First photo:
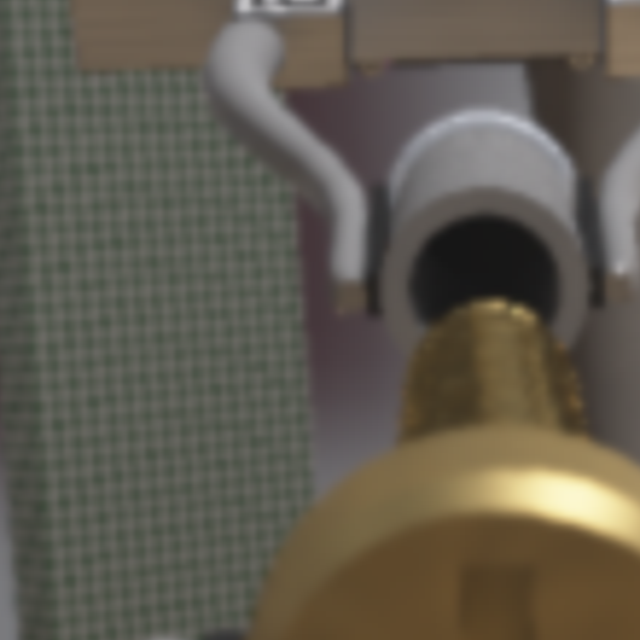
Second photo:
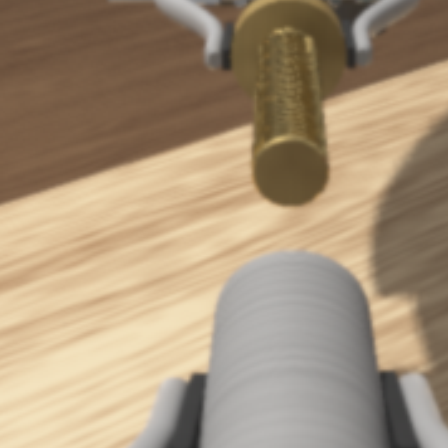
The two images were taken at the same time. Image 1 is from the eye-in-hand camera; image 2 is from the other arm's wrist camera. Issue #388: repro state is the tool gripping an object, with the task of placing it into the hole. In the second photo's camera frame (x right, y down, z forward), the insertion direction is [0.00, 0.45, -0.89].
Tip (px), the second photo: (290, 173)
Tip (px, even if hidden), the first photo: (488, 385)
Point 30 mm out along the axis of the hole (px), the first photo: (486, 345)
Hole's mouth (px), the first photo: (484, 289)
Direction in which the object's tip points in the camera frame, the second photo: [0.00, 0.45, -0.89]

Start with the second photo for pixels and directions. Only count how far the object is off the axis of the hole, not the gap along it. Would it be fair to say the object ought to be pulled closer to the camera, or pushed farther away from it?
pushed

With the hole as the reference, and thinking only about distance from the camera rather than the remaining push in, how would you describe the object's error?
Closer to the camera than the target
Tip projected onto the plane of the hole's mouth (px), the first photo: (484, 281)
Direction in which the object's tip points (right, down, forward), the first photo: [-0.02, -0.19, 0.98]
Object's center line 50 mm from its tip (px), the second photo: (289, 88)
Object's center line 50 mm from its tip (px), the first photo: (494, 547)
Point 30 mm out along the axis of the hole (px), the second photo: (291, 228)
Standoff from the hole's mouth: 52 mm

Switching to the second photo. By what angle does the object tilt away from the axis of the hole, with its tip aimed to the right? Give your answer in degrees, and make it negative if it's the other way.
0
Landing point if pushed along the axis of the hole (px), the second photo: (292, 313)
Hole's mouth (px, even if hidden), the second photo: (292, 318)

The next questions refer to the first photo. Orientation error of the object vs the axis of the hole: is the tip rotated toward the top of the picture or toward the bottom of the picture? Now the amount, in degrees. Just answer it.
0°

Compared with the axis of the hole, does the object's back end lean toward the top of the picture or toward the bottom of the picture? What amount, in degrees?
0°
